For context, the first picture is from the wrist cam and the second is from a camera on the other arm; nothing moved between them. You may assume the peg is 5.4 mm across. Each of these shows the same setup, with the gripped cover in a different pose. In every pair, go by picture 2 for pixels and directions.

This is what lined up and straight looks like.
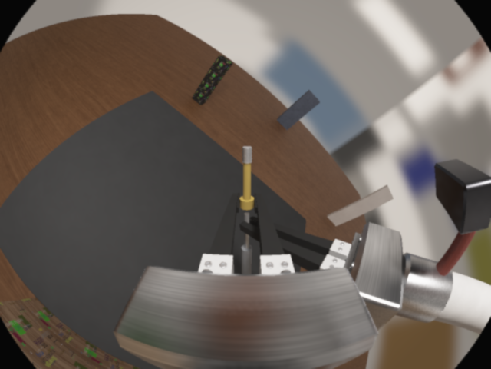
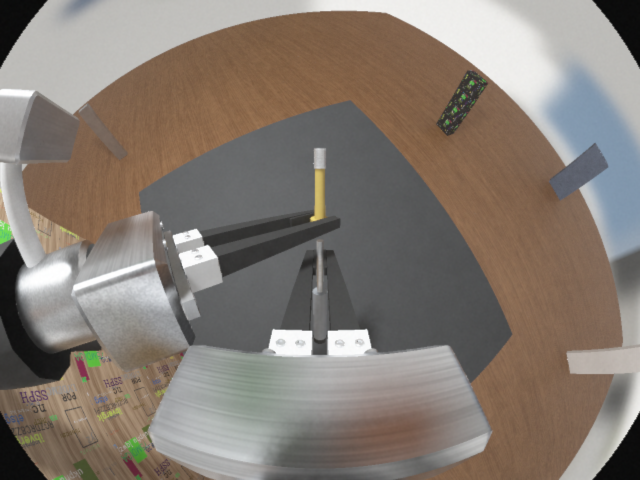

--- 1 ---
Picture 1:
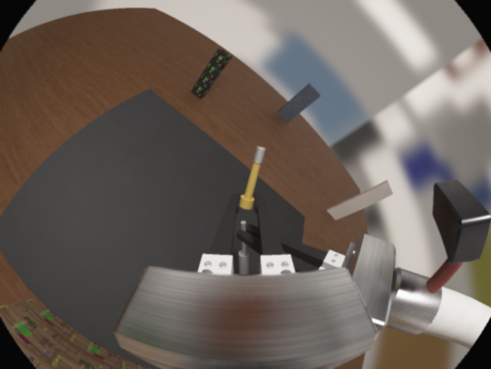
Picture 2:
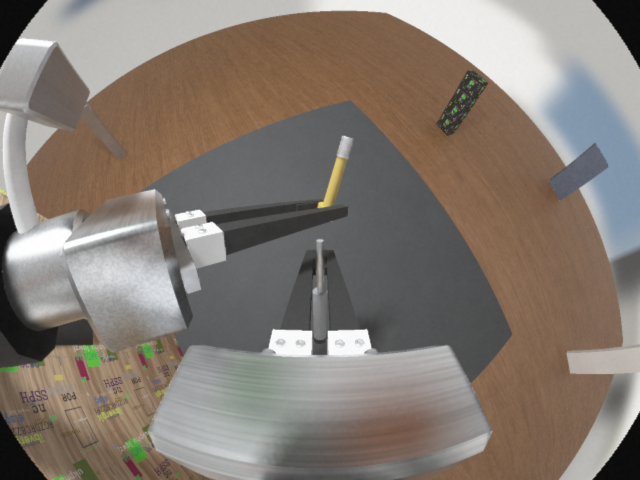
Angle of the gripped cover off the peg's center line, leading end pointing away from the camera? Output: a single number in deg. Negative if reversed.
5
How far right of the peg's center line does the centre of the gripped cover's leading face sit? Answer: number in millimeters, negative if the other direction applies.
3
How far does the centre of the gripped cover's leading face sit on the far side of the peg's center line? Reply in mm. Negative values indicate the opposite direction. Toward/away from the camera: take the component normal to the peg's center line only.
0
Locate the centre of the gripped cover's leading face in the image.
(324, 217)
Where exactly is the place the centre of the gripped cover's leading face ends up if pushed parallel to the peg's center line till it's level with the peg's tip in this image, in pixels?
(324, 240)
